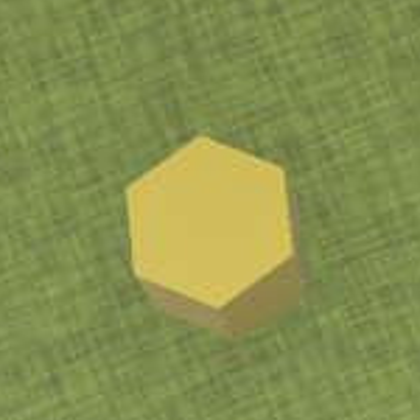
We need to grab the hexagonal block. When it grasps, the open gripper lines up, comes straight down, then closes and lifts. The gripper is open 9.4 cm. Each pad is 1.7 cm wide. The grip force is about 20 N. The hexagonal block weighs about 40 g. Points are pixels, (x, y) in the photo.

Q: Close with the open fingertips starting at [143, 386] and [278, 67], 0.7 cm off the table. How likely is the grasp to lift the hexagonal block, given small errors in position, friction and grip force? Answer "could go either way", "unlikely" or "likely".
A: likely
